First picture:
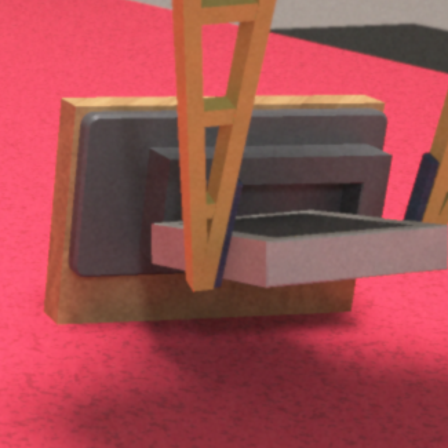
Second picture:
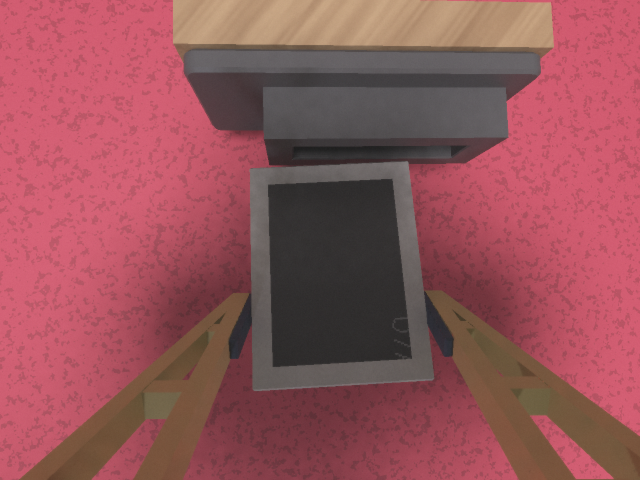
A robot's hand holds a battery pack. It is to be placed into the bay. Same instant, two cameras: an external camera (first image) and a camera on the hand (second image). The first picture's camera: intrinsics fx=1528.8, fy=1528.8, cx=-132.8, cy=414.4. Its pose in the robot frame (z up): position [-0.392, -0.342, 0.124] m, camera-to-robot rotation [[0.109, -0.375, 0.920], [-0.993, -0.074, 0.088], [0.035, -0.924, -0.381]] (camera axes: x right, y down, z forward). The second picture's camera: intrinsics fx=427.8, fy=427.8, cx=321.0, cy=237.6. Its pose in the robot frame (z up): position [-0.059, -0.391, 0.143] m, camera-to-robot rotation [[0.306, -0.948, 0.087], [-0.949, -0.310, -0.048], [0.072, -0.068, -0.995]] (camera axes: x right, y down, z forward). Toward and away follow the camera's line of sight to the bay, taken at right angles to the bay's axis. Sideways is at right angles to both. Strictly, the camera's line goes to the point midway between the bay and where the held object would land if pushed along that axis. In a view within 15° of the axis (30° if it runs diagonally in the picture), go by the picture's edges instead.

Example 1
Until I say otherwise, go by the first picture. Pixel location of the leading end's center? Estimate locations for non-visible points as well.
(231, 236)
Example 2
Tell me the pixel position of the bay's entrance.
(276, 209)
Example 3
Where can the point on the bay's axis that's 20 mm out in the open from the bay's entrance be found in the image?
(317, 232)
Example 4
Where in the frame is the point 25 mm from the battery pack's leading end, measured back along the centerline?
(284, 244)
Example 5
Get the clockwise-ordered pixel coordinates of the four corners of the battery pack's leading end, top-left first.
(150, 223), (310, 210), (310, 248), (151, 263)
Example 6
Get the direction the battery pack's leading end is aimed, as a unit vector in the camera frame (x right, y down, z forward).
[-0.24, -0.18, 0.95]
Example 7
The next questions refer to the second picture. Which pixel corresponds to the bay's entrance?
(377, 152)
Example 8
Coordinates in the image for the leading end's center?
(328, 171)
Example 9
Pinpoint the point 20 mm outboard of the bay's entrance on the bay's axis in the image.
(380, 228)
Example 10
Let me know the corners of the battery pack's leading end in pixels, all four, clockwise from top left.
(249, 167), (408, 160), (401, 174), (254, 181)
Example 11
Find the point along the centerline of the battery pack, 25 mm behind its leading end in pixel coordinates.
(334, 260)
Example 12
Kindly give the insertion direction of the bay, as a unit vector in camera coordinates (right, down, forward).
[-0.03, -1.00, 0.07]
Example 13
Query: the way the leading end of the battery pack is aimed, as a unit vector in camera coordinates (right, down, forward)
[-0.06, -0.96, 0.26]
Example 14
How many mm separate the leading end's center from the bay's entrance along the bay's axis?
4 mm
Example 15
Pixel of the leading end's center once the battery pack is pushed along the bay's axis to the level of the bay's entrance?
(328, 158)
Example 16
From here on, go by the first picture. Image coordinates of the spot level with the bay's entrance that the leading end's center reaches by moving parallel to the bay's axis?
(225, 232)
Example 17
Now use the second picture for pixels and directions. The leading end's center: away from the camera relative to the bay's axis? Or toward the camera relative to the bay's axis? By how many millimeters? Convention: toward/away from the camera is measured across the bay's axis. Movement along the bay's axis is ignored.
3 mm away
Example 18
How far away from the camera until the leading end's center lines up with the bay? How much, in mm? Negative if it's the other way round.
-3
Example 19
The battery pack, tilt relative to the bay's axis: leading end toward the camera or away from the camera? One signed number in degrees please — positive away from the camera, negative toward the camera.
+11
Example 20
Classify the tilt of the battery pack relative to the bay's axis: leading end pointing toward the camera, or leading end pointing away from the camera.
away
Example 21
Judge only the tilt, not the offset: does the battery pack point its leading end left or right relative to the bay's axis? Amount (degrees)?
3° left
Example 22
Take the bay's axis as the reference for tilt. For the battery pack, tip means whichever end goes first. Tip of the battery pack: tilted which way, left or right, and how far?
3° to the left
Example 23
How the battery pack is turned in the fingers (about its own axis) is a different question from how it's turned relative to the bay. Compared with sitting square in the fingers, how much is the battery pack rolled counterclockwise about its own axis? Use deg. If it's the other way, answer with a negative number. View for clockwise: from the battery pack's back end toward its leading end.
-2
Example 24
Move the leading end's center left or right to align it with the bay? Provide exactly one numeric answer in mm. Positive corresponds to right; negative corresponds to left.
+13
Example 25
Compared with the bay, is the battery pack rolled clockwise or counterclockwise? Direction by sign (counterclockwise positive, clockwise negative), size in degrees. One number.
+3
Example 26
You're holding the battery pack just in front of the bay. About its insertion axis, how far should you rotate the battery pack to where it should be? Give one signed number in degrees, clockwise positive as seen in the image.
+3°
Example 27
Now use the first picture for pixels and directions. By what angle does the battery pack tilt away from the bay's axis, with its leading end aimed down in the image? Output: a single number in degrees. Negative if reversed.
+11
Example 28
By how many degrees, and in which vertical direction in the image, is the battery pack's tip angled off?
11° down
